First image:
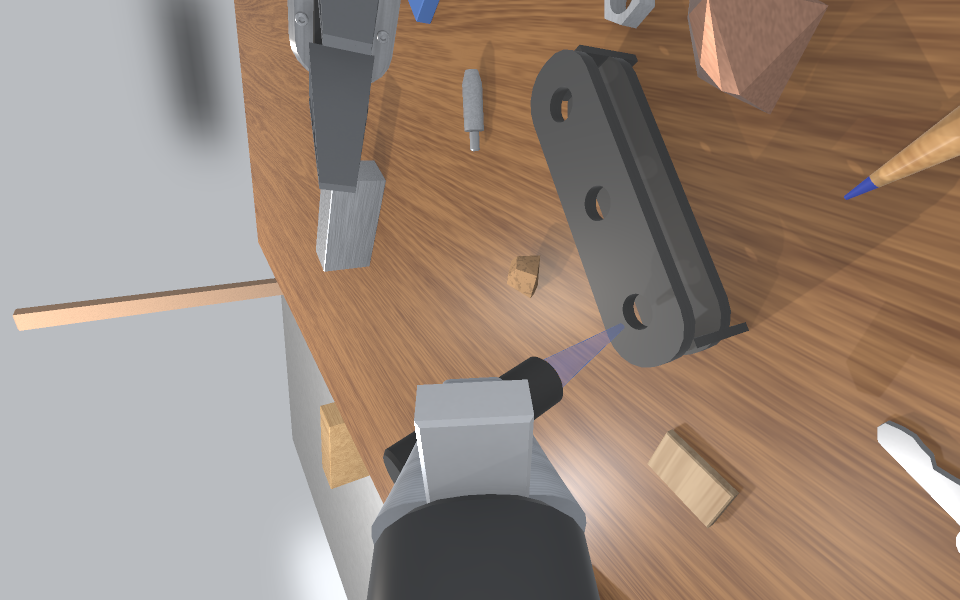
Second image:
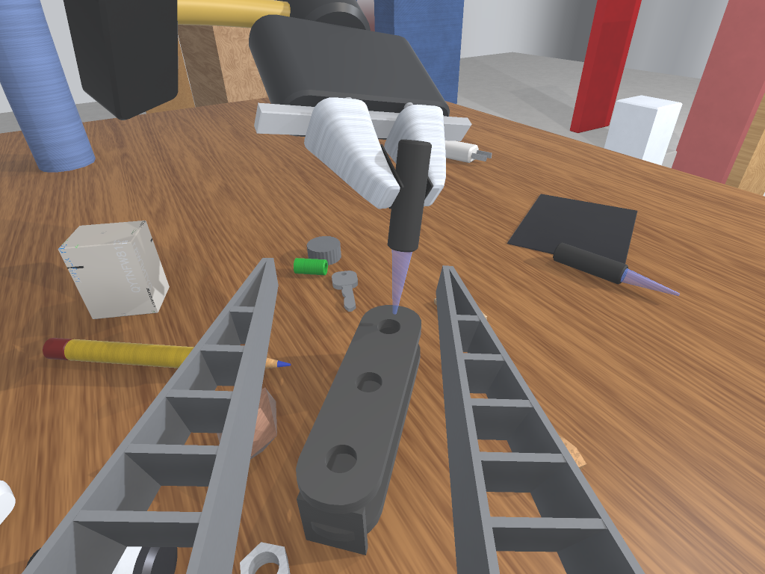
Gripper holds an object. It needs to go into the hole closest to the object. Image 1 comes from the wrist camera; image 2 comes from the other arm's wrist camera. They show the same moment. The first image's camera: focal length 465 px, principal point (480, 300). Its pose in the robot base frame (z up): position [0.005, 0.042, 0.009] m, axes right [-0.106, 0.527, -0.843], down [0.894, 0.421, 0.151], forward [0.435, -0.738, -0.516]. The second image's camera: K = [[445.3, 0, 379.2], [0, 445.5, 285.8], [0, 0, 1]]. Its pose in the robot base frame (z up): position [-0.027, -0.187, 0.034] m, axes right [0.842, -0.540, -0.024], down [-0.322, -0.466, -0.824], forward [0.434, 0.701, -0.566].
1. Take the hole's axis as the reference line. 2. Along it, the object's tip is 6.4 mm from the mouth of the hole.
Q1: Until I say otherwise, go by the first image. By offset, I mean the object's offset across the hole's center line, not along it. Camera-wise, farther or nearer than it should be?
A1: Farther
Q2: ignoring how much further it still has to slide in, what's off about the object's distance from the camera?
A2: it's too far
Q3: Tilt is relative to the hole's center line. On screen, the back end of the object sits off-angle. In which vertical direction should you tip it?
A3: Up
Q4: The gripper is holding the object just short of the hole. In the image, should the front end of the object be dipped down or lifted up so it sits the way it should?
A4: down
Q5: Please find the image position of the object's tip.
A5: (621, 326)
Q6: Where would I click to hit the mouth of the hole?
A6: (637, 311)
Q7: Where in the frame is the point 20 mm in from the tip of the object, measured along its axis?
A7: (580, 354)
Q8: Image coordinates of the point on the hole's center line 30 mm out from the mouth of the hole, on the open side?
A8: (568, 328)
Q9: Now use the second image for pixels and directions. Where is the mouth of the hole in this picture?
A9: (388, 326)
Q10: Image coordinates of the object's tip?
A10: (394, 313)
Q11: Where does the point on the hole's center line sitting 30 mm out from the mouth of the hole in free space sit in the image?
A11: (388, 277)
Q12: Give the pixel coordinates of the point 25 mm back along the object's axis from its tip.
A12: (400, 266)
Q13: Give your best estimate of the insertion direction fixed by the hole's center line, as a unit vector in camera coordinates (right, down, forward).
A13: [0.02, 0.82, 0.57]
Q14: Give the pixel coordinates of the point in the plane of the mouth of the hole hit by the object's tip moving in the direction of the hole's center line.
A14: (394, 323)
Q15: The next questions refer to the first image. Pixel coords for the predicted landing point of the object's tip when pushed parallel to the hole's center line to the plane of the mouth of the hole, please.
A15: (635, 322)
